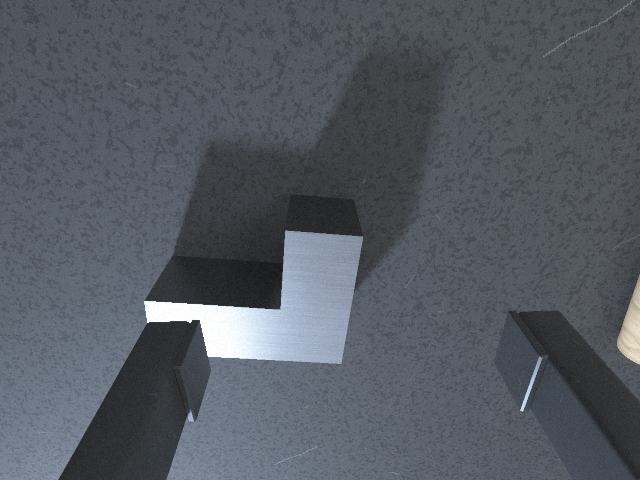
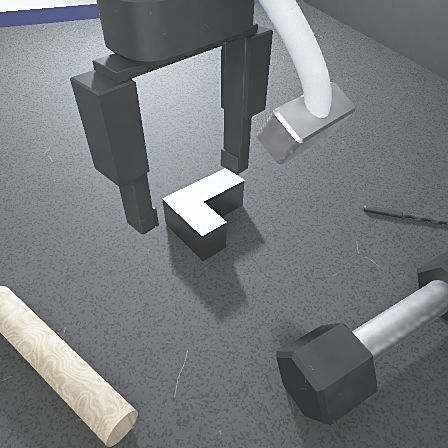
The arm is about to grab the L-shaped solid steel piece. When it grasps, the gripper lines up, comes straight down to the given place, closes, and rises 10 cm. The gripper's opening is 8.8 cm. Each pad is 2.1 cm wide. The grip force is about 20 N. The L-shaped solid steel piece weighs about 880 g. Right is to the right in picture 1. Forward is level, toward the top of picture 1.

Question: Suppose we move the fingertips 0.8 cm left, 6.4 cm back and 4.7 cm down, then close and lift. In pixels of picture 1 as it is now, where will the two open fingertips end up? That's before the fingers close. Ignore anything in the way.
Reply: (232, 373) and (411, 368)

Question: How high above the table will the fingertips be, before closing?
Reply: 2.2 cm

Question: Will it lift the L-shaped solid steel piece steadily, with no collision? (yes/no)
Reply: no
